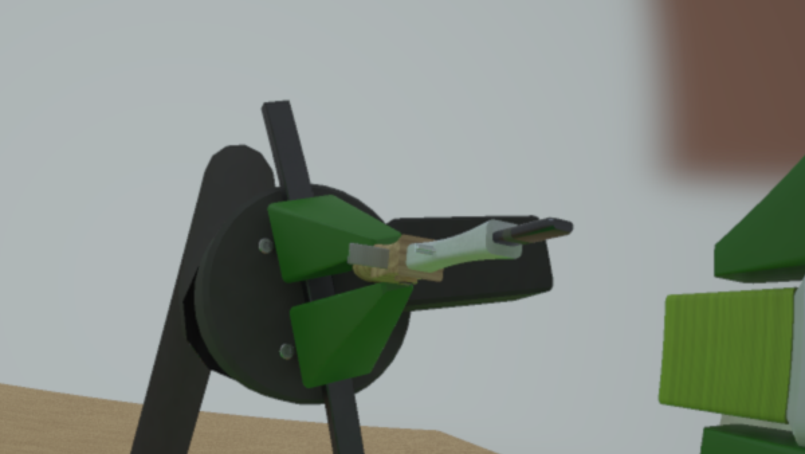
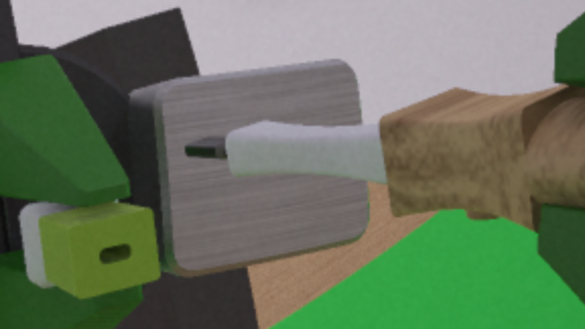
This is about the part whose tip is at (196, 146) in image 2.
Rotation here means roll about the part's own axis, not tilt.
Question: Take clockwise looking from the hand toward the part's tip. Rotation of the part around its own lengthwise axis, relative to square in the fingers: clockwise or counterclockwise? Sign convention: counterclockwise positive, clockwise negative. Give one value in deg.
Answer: 18

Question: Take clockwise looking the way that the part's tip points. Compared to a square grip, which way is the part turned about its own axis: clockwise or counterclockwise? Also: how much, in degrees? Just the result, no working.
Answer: Counterclockwise, 18°

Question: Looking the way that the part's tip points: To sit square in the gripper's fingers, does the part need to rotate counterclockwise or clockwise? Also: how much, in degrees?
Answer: Clockwise, 18°

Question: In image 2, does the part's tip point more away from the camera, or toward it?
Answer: Away

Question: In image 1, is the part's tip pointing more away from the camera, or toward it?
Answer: Toward

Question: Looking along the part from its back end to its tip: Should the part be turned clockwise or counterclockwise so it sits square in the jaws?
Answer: Clockwise
